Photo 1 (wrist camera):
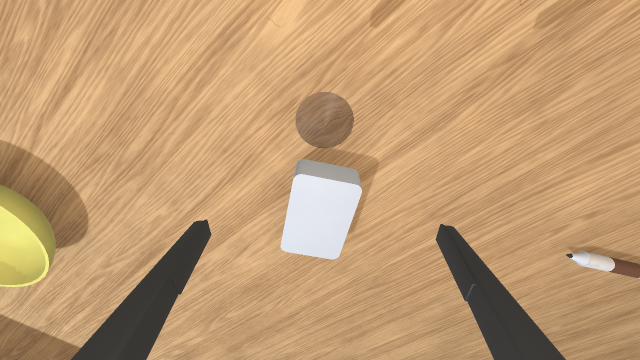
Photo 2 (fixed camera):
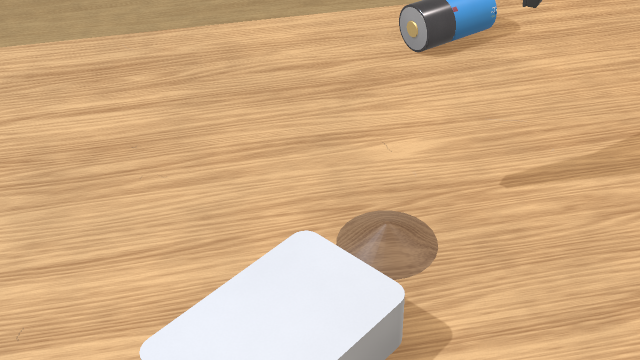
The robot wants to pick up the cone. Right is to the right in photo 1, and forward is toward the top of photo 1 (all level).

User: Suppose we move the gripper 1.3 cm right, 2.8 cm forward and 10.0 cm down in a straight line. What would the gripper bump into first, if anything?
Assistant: Nothing
